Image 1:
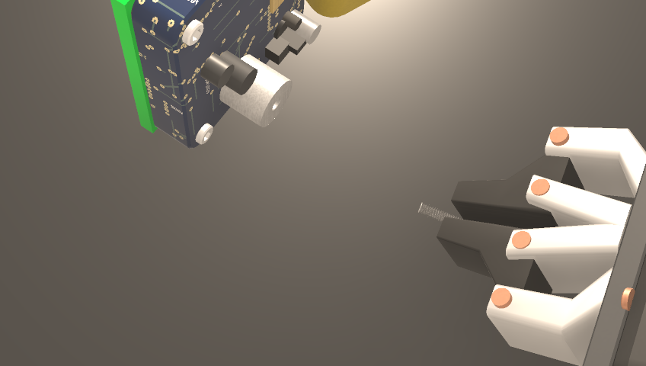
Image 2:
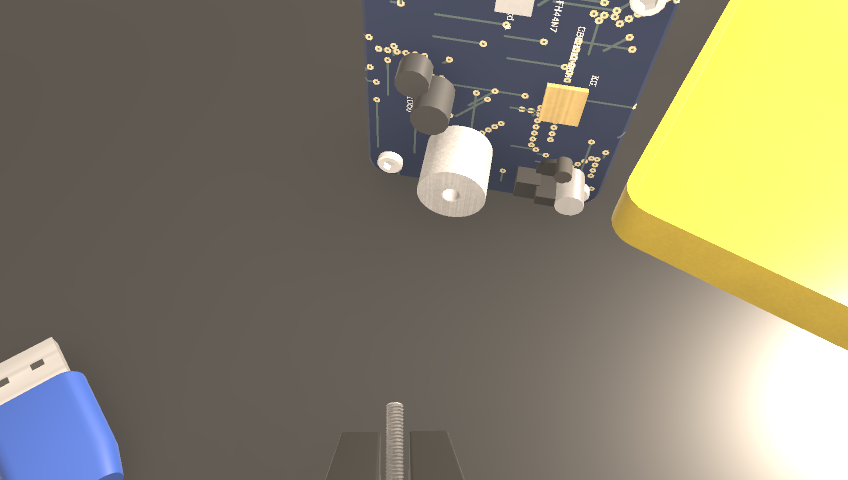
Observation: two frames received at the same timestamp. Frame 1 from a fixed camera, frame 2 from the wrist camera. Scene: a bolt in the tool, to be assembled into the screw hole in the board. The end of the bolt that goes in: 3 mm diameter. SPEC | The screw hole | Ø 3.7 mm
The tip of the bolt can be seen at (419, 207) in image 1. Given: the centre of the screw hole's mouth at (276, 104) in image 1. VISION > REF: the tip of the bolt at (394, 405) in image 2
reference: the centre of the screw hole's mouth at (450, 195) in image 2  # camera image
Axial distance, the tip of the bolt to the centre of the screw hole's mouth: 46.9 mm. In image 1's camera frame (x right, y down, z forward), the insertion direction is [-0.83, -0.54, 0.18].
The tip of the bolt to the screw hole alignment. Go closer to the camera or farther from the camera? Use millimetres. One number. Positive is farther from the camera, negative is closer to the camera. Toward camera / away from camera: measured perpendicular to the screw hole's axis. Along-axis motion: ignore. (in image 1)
+0.6
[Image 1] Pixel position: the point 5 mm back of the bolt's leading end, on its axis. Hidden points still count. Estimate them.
(437, 214)
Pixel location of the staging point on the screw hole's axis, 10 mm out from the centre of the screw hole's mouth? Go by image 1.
(307, 123)
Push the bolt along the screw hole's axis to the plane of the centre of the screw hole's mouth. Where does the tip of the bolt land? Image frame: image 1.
(271, 111)
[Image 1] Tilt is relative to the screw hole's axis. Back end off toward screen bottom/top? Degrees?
Toward screen top, 10°
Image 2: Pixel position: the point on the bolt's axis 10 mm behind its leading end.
(394, 464)
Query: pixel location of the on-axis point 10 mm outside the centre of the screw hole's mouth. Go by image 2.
(443, 233)
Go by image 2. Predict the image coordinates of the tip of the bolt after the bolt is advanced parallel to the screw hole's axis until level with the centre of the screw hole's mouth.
(438, 195)
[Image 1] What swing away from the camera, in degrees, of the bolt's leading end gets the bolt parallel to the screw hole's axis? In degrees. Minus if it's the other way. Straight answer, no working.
+5
